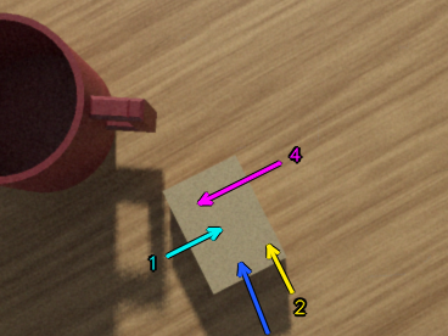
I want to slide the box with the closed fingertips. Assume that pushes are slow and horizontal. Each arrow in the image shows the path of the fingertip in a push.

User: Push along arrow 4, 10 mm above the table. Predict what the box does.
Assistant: It slides, and turns counterclockwise by about 50° (seen from above).
